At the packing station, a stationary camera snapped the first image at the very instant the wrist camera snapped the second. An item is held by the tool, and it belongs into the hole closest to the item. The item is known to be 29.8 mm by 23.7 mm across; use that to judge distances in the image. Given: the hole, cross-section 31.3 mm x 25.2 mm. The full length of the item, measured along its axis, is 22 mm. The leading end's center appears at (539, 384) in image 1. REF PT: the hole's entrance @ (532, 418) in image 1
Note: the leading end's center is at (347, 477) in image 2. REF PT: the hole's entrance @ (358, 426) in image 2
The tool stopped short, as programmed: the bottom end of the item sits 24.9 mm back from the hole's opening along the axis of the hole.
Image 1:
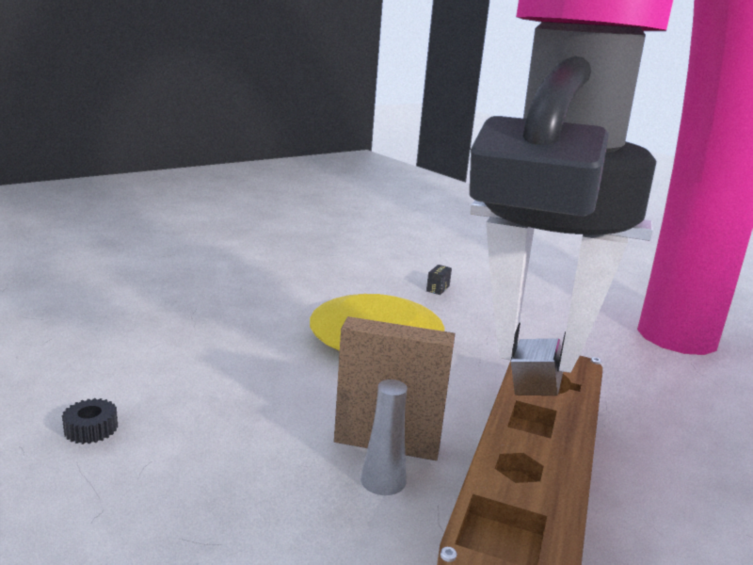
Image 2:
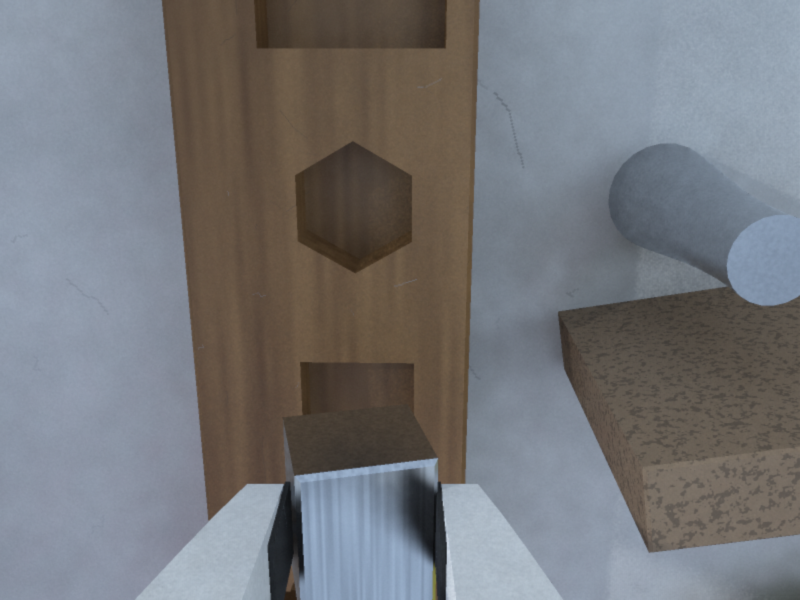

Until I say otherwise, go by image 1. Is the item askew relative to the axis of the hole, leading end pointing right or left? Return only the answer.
Right
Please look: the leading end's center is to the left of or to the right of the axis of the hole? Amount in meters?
0.0000 m
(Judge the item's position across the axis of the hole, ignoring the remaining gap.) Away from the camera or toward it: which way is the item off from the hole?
toward
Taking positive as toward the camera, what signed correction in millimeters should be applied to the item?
-1.8 mm
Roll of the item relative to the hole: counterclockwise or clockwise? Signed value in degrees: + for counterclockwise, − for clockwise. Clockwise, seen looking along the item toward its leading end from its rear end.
0
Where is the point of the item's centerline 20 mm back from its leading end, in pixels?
(536, 352)
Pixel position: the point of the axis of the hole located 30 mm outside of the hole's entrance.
(541, 375)
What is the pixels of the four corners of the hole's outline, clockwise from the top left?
(515, 400), (557, 410), (551, 438), (507, 426)
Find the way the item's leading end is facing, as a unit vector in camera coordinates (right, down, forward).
[0.16, 0.94, 0.29]
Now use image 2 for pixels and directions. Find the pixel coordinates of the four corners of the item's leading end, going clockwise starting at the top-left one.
(287, 418), (402, 406), (402, 531), (293, 546)
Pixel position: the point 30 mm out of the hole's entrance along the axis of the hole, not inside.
(345, 500)
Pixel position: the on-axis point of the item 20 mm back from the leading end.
(367, 539)
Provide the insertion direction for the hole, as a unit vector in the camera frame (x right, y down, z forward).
[0.03, -0.30, 0.95]
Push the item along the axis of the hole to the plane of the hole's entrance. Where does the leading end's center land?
(357, 419)
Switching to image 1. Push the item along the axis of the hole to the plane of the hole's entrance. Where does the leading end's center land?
(532, 420)
